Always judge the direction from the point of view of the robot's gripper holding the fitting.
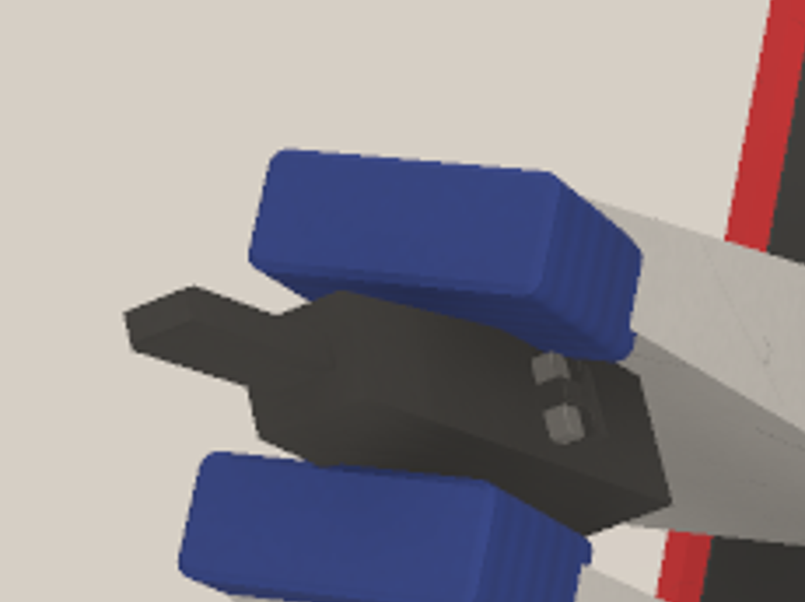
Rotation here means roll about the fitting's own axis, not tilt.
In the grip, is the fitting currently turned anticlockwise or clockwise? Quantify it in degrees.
25 deg clockwise

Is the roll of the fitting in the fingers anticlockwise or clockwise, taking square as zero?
Clockwise
